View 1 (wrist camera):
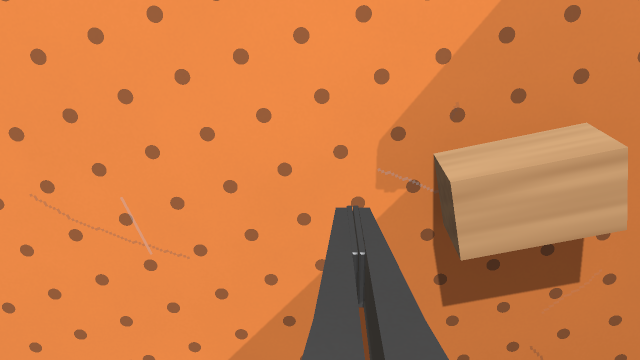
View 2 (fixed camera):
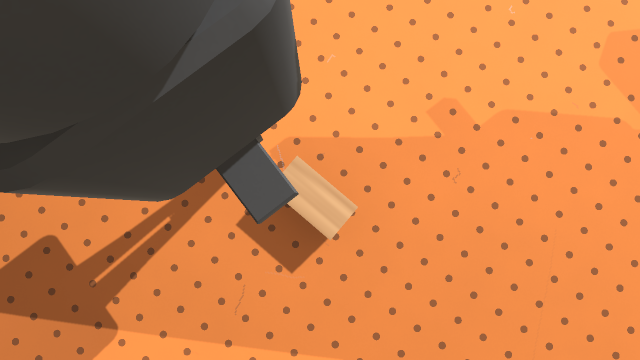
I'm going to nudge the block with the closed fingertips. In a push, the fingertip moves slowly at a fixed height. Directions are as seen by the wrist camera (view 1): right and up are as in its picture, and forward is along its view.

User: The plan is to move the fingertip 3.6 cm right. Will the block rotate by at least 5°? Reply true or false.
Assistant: true

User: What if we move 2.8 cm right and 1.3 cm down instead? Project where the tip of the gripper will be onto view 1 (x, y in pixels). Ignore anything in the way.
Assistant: (465, 281)
